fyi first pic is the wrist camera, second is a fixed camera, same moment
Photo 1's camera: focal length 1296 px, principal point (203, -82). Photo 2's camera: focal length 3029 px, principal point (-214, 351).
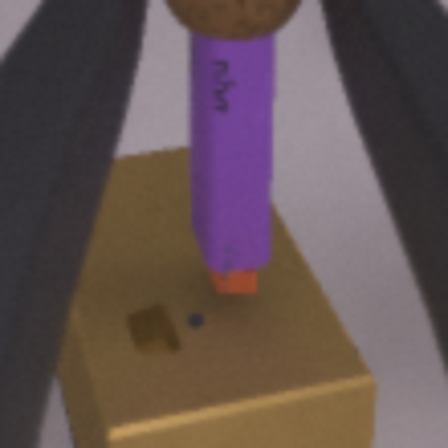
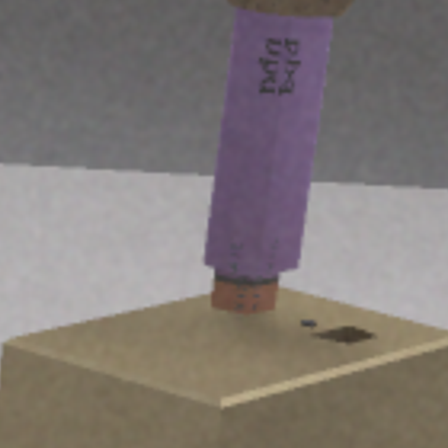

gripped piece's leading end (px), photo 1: (229, 274)
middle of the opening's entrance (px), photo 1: (152, 330)
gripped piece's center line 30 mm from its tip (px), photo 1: (231, 60)
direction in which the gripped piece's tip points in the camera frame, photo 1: [0.00, 0.92, 0.40]
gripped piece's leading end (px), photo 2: (245, 308)
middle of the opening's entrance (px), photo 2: (346, 335)
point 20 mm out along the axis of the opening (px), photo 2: (367, 172)
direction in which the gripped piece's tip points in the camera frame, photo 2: [-0.09, 0.96, 0.25]
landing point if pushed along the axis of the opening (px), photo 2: (243, 320)
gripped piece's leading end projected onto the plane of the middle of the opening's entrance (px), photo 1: (229, 284)
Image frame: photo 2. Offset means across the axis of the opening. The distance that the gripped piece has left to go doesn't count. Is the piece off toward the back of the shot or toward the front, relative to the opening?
Toward the back
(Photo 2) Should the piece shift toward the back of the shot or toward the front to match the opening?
Toward the front
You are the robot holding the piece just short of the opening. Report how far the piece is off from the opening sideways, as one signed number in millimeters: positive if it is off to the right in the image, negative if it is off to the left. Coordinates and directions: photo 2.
-12.3 mm
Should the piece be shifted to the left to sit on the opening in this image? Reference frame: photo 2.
No
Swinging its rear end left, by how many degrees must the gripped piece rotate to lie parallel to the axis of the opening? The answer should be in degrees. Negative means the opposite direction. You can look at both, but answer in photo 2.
1
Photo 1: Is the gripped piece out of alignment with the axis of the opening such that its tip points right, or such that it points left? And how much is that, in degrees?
0°
